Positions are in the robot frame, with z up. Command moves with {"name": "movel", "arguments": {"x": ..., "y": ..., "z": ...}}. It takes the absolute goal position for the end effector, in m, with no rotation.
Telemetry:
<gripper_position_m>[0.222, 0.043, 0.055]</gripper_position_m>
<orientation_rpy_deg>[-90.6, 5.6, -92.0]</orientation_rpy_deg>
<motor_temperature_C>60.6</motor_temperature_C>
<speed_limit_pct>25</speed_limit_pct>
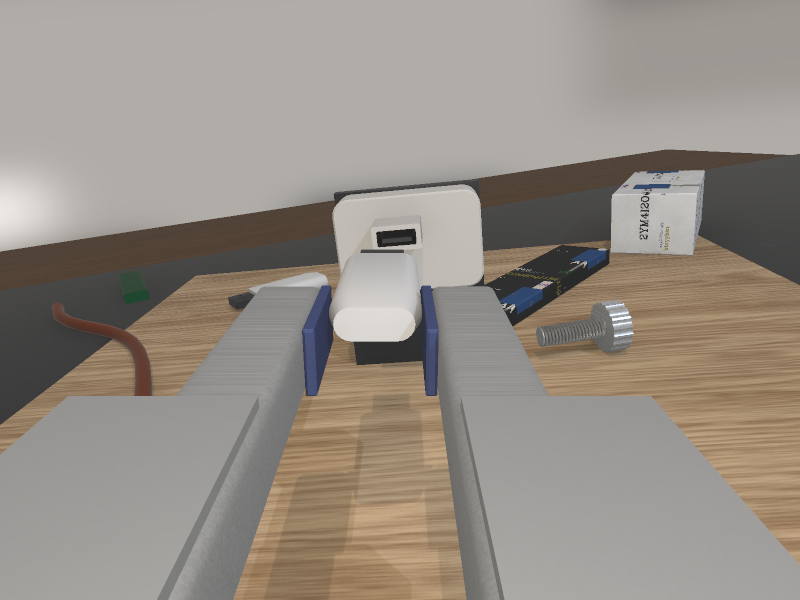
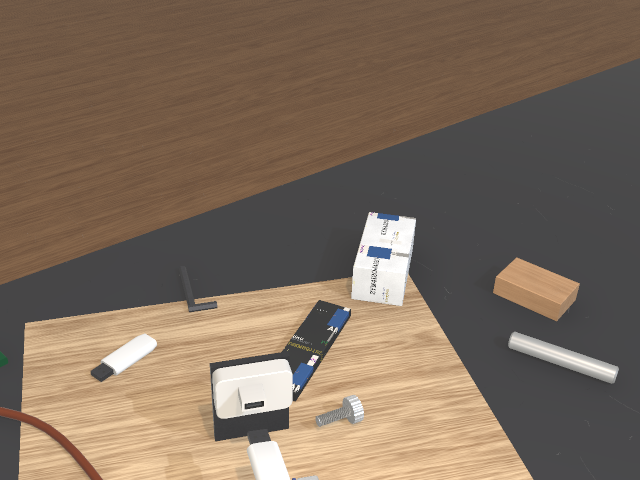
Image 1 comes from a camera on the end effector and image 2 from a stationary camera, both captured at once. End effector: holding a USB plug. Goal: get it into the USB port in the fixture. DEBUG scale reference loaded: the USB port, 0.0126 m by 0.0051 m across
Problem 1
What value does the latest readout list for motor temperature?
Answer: 60.6 C

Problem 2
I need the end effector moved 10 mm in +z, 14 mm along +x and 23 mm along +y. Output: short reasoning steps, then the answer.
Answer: Now at [0.222, 0.043, 0.055]
Move by [0.014, 0.023, 0.010]
x: 0.222 + 0.014 = 0.236
y: 0.043 + 0.023 = 0.066
z: 0.055 + 0.010 = 0.065
Answer: {"name": "movel", "arguments": {"x": 0.236, "y": 0.066, "z": 0.065}}
